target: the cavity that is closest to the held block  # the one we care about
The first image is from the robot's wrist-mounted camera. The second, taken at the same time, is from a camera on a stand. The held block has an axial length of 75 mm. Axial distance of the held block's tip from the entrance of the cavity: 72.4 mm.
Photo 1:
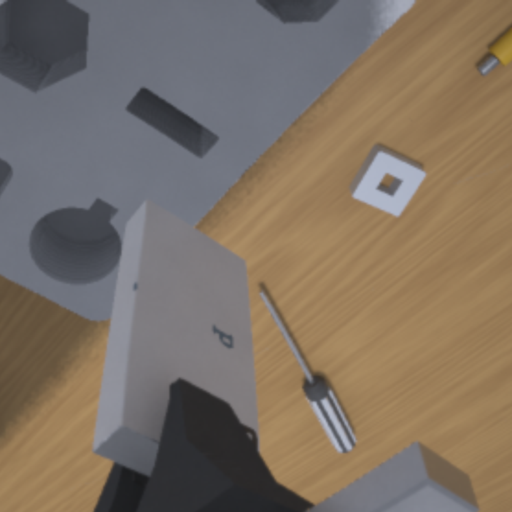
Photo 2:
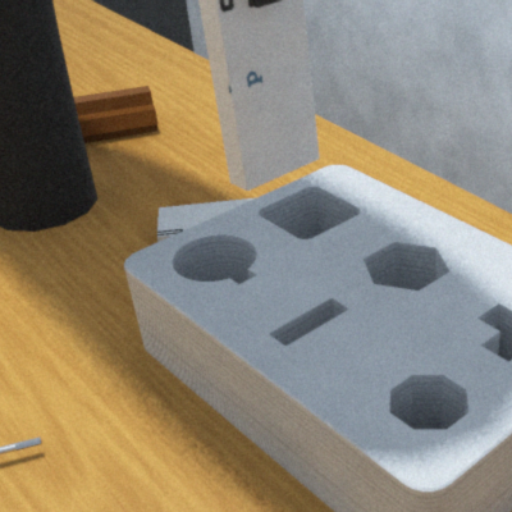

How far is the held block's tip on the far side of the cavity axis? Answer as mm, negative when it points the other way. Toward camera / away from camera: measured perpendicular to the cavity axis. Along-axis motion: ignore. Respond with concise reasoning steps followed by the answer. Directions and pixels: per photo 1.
Photo 1: tip at (187, 242), cavity at (173, 123)
Photo 2: tip at (275, 170), cavity at (309, 321)
Let g be the gap along the axis, d the offset away from photo 1's camera, and s the offset to the right in photo 1
s ≈ 4.4 mm
In photo 1 it looks 32.8 mm out along the axis: 0.37 g + 0.93 d - 0.02 s = 32.8
In photo 2 it looks 55.5 mm out along the axis: 0.79 g + 0.17 d - 0.59 s = 55.5
Solving: g = 72.1 mm, d = 6.7 mm
=> +6.7
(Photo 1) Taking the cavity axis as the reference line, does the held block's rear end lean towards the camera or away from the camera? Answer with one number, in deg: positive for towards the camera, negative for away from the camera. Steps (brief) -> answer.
If it were straight, the held block would be seen about 33° from end-on
It's seen about 35° from end-on
Its rear end leans 35 - 33 = 2° away from the camera, so its tip points towards the camera
=> -2
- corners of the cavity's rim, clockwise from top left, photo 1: (142, 85), (220, 138), (201, 159), (124, 109)
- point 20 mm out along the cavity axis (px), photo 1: (172, 144)
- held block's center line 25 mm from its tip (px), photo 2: (266, 104)
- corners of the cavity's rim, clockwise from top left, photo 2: (268, 333), (331, 297), (349, 308), (285, 346)
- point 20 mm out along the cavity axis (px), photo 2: (306, 282)
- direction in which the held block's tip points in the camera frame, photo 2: [0.05, 0.81, 0.58]
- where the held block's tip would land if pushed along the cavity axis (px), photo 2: (292, 326)
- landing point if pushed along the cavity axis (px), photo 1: (185, 138)
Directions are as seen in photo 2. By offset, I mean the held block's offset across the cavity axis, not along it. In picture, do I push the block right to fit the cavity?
Yes
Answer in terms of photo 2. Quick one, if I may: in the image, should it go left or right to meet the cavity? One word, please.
right
